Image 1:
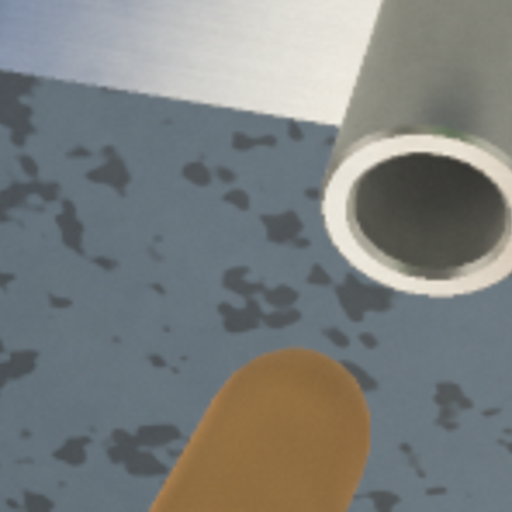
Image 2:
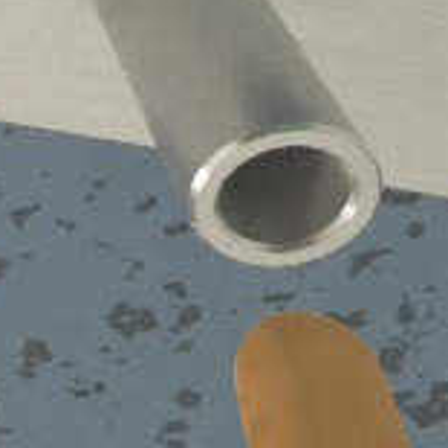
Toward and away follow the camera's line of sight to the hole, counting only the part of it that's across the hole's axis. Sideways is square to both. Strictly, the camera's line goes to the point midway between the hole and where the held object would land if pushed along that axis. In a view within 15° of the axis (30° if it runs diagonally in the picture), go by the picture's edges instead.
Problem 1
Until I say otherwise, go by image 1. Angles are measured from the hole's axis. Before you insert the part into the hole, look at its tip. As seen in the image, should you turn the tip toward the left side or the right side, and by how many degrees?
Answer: The left side, 10 degrees
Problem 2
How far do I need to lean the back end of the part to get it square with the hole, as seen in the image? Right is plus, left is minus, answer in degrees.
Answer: 10°
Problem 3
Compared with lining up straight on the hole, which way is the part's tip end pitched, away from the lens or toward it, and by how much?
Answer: Toward the lens, 3°
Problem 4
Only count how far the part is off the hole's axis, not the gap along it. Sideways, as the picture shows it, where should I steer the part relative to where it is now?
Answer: Further right
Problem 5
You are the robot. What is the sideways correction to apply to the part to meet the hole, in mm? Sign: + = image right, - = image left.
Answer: +4 mm
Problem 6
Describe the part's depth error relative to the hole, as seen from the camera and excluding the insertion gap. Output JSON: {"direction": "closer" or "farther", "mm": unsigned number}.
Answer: {"direction": "farther", "mm": 1}
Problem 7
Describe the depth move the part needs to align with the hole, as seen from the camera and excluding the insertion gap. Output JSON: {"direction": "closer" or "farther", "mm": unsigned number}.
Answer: {"direction": "closer", "mm": 1}
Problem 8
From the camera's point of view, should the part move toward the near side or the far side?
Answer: Toward the near side.
